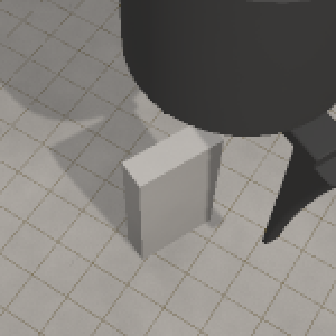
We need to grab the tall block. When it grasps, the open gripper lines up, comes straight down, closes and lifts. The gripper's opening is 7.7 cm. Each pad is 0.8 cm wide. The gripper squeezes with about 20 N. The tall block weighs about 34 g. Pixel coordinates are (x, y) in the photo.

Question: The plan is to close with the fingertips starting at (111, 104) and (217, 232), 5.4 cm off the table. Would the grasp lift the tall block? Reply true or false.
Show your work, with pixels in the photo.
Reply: Way in: clear.
The fingers overlap it by 1.9 cm from their tips.
Width at the pads: 1.4 cm
Once gripped, the pads press on it head-on.
Weight: about 34 g
Center of mass: (171, 194), 0.1 cm horizontally from the middle of where it's gripped
The pads can hold that.
Answer: true
